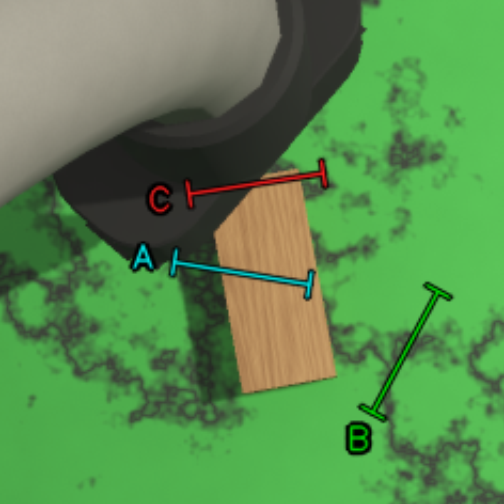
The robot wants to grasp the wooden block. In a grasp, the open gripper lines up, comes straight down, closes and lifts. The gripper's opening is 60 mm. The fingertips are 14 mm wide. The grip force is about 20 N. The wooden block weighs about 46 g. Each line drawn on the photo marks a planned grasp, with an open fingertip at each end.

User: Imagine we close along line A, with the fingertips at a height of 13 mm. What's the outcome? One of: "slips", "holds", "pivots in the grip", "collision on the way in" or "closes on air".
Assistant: collision on the way in
